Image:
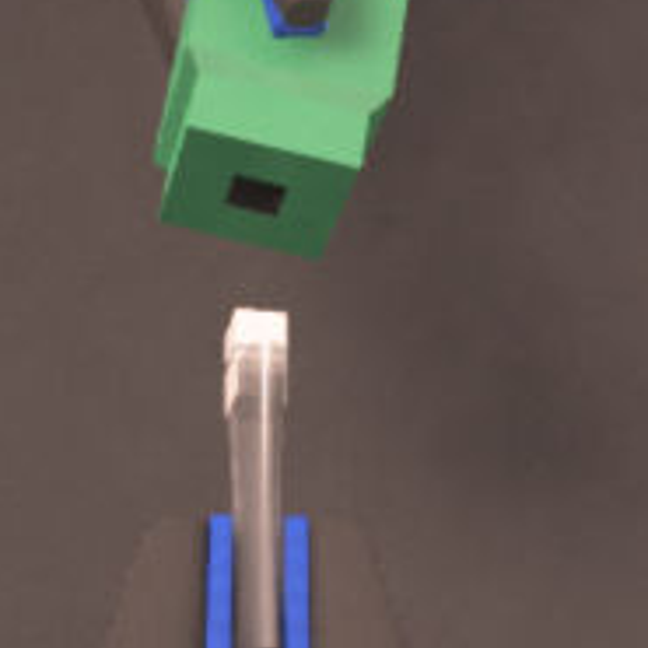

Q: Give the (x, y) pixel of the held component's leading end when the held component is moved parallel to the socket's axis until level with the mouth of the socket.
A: [289, 137]
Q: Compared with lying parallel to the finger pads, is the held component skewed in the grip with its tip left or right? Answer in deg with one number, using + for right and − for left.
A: -0.3
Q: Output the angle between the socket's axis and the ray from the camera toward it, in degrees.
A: 55.0
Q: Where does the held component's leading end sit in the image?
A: [255, 323]
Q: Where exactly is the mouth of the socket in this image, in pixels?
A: [255, 196]
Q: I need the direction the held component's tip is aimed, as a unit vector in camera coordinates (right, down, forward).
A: [0.01, -0.89, 0.46]
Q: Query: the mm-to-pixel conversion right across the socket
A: 11.4
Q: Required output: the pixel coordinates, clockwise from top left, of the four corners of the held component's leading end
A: [235, 308], [286, 313], [275, 338], [226, 333]
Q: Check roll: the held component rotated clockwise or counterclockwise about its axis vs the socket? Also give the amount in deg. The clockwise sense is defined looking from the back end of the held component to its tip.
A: Unclear from this view: somewhere between 5.0 degrees clockwise and 26.0 degrees counterclockwise. A closer look or another angle would help.
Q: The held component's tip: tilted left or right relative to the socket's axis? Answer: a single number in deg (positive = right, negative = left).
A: -8.8
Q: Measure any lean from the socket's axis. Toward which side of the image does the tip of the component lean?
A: Left
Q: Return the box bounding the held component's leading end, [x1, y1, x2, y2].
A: [226, 308, 286, 338]
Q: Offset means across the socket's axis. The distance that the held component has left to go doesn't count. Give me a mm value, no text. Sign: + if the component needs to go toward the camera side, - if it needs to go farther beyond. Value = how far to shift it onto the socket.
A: -9.3
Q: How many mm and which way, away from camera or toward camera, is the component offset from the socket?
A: 9.3 mm toward the camera.
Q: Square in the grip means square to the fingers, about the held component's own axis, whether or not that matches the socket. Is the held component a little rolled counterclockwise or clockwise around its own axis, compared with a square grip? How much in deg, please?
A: Unclear from this view: somewhere between 26.0 degrees clockwise and 5.0 degrees counterclockwise. A closer look or another angle would help.
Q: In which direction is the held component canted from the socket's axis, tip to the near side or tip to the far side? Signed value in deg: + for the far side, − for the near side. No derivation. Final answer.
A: -0.8
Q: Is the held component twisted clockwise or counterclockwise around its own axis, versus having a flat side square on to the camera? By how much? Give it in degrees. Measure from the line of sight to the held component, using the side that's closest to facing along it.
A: Unclear from this view: probably between 36.0 degrees clockwise and 5.0 degrees clockwise. A closer look or another angle would help.
